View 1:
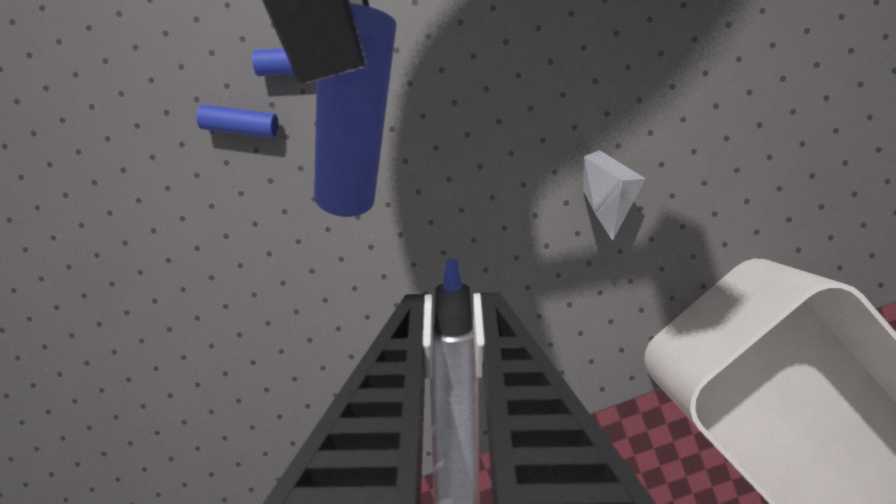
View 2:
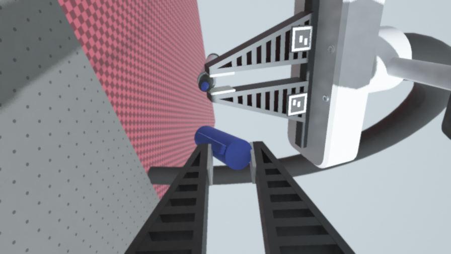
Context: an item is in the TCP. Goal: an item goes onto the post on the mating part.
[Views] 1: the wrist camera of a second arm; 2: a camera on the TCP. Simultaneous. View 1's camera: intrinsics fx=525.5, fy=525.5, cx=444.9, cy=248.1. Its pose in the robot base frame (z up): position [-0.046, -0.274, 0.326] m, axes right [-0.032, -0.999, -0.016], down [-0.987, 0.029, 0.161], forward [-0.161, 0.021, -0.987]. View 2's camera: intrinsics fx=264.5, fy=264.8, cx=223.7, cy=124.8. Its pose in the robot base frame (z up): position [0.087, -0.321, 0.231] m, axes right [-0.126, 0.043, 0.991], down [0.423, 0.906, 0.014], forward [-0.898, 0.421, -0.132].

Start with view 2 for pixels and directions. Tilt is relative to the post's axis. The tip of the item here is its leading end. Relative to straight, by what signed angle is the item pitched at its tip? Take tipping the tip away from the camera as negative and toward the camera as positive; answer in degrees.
-22°
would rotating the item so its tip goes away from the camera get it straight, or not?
no
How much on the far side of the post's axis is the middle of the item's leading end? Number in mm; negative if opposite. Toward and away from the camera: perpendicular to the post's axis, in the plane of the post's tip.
+24.3
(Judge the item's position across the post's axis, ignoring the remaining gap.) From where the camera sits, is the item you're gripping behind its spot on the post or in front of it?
Behind
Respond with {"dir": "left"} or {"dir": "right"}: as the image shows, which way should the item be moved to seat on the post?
{"dir": "left"}
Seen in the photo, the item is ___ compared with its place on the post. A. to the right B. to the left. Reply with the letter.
A
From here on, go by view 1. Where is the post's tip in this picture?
(451, 260)
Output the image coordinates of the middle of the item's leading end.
(344, 198)
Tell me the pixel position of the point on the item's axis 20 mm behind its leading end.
(350, 126)
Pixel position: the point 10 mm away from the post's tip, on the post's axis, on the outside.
(451, 221)
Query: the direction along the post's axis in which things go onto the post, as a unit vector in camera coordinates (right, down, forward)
[0.02, 0.97, 0.26]
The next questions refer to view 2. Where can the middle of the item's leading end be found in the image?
(205, 137)
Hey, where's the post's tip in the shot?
(203, 88)
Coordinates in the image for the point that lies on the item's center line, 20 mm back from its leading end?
(218, 144)
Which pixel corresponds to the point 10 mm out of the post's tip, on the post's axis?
(202, 93)
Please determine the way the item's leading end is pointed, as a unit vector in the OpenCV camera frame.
[-0.43, -0.15, 0.89]
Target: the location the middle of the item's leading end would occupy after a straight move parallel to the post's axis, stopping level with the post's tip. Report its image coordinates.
(207, 126)
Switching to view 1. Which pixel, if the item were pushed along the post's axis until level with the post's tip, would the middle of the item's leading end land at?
(349, 262)
